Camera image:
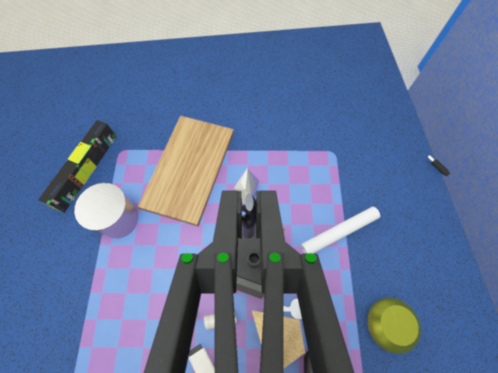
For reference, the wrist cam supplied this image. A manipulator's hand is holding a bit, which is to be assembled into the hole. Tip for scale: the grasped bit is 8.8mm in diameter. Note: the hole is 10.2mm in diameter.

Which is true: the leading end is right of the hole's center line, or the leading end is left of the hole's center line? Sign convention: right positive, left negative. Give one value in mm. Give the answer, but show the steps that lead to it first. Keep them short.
Leading end at (248, 232), hole at (254, 257)
Gap along the axis ≈ 89.6 mm
Pushed straight in, it lands at (248, 255)
Its miss has a component of 5.3 px left
Scale that way ≈ 1.01 px/mm
Offset = 5.3 / 1.01 = 5.2 mm
Answer: -5.2

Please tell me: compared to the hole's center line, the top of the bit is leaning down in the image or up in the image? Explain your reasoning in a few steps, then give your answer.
Leading end at (248, 232)
50 mm back along its center line: (248, 216)
If it were straight, that would be at (248, 210)
The difference has a component of 6.2 px down in the image
At about 1.68 px/mm, that's 6.2 / 1.68 = 3.7 mm
Its top leans asin(3.7 / 50) = 4° that way, so its leading end points up in the image
Answer: down
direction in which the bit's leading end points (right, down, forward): [0.00, 0.33, 0.95]
